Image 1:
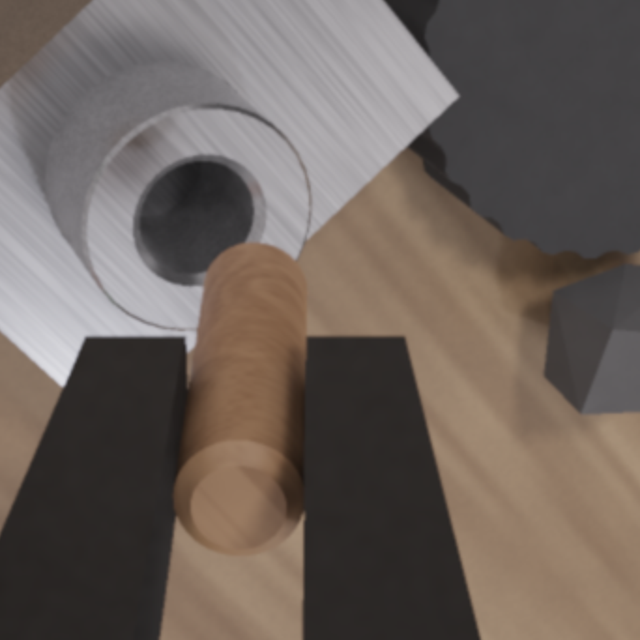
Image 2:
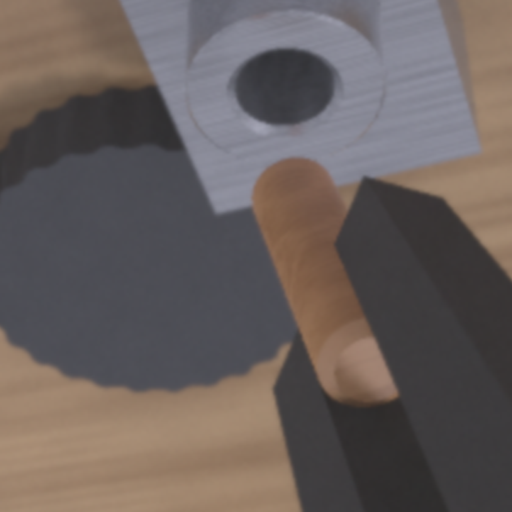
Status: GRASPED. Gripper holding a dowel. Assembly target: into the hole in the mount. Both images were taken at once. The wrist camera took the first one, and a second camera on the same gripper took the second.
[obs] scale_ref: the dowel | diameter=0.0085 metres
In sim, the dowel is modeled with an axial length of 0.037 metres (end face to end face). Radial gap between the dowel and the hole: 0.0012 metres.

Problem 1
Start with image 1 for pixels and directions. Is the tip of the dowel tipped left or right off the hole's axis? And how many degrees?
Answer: right, 21°
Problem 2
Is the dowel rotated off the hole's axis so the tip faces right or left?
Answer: right
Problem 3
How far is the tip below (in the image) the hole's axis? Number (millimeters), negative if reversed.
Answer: -0.3
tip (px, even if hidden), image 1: (255, 285)
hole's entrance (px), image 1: (200, 221)
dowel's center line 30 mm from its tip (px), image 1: (242, 454)
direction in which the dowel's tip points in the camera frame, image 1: [0.00, -0.42, 0.91]
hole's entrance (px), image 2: (284, 93)
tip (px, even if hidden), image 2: (291, 191)
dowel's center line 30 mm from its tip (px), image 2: (353, 328)
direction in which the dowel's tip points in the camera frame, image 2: [0.00, -0.44, 0.90]
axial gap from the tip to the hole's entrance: 16.0 mm
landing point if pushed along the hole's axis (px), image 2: (288, 91)
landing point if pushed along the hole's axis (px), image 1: (196, 218)
